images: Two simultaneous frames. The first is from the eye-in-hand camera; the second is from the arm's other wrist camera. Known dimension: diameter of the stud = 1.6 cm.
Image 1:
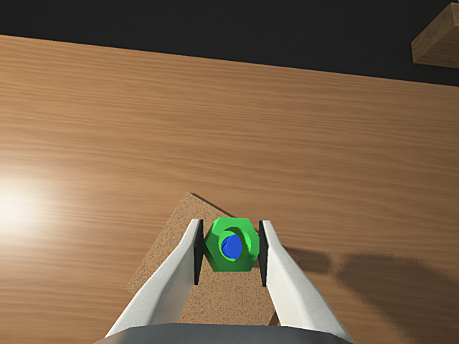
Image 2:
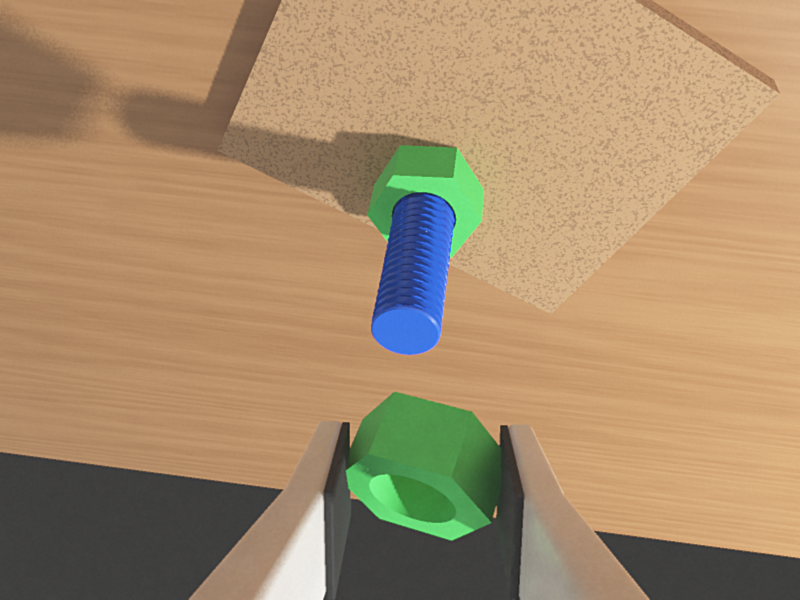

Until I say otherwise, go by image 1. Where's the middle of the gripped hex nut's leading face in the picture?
(227, 246)
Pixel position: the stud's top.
(238, 246)
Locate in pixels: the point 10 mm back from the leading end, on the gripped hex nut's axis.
(232, 244)
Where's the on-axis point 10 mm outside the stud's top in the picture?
(240, 246)
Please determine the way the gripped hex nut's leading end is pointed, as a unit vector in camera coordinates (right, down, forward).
[-0.28, 0.33, 0.90]
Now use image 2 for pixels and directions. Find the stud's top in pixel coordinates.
(405, 332)
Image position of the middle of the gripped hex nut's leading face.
(434, 436)
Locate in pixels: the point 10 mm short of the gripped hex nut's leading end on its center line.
(418, 482)
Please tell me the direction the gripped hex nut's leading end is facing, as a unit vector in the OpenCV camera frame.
[0.32, -0.73, 0.60]
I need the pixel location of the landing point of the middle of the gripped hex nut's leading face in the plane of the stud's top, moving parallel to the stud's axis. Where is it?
(446, 335)
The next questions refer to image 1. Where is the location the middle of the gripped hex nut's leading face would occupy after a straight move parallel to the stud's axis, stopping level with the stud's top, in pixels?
(223, 246)
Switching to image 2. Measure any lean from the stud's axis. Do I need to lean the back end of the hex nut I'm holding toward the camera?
Yes.
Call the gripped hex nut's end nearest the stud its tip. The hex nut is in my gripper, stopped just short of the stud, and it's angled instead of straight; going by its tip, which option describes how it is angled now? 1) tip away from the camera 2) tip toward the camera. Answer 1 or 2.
2
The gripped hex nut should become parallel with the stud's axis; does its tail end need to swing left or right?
Right
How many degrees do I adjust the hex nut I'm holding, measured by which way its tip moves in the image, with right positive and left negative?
-12°
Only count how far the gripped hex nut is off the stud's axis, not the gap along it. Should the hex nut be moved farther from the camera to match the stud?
Yes
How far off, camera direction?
1.0 mm too close to the camera.
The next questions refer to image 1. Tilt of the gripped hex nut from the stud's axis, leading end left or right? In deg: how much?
12 degrees left
